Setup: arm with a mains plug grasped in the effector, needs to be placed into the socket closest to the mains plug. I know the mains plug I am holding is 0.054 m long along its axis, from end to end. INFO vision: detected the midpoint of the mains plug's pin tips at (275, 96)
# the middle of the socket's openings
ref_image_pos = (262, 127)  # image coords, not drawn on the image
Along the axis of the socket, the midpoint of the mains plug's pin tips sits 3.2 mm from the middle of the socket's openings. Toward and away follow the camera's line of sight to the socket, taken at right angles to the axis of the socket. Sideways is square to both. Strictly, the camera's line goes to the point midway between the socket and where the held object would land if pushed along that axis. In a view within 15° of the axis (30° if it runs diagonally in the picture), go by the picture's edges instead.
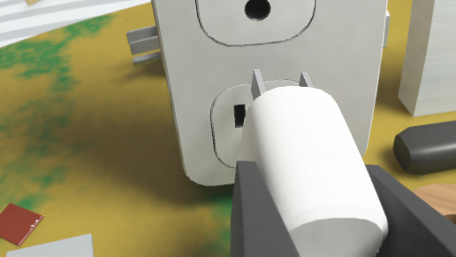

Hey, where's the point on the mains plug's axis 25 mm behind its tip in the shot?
(294, 158)

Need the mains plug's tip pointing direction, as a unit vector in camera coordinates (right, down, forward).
[0.02, -0.70, 0.71]

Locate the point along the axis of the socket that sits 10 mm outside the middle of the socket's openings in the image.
(268, 150)

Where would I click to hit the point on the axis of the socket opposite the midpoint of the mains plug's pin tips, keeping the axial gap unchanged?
(264, 134)

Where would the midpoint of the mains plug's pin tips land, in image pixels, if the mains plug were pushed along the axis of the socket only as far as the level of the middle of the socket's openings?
(273, 89)

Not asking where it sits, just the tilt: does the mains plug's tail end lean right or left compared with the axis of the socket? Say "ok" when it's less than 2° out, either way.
ok

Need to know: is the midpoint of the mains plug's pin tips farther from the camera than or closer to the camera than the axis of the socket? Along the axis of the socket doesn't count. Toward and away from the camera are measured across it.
Closer

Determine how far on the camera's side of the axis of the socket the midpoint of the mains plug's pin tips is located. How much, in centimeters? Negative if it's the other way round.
1.2

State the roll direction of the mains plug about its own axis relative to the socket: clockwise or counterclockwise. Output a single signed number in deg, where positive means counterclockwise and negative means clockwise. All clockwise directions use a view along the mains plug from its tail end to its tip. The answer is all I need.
-9.5

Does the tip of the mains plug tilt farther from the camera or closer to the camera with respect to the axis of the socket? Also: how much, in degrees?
0.9° farther
